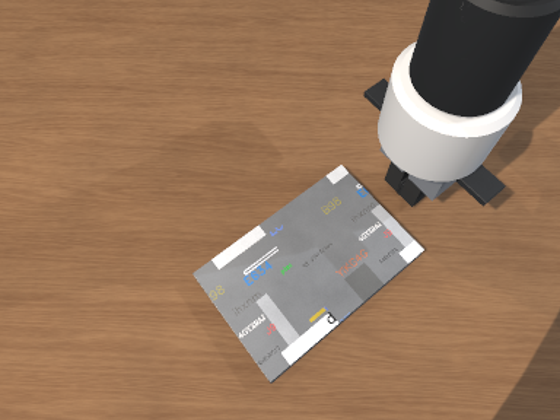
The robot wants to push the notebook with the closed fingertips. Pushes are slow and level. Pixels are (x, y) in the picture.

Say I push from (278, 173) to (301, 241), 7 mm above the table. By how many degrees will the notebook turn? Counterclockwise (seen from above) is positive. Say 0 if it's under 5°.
0
